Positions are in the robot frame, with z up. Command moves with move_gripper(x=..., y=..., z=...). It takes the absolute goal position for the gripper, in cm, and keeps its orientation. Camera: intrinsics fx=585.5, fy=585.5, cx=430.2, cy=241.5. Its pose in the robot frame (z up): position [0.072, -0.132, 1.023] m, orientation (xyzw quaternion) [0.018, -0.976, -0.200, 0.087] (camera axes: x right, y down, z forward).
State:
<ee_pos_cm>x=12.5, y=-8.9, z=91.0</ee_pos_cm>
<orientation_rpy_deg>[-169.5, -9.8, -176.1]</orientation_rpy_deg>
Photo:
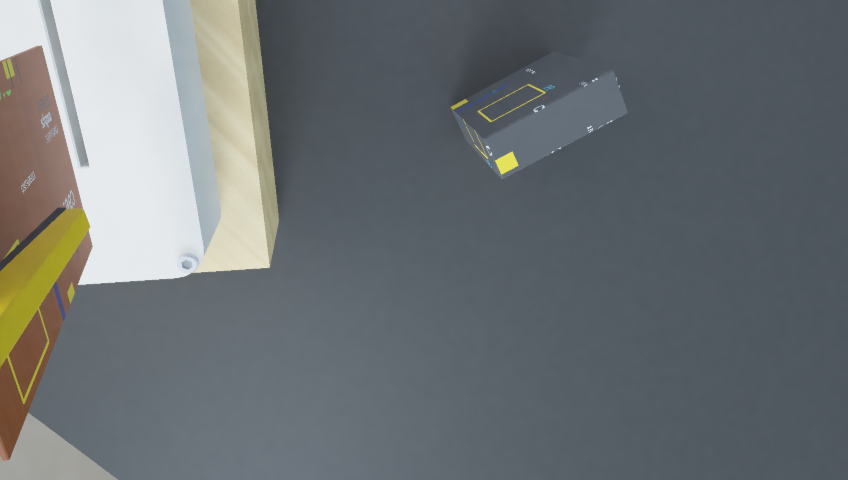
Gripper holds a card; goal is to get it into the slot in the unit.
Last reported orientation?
[-169.5, -9.8, -176.1]
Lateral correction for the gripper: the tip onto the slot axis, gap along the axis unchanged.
move_gripper(x=13.2, y=-10.7, z=91.0)
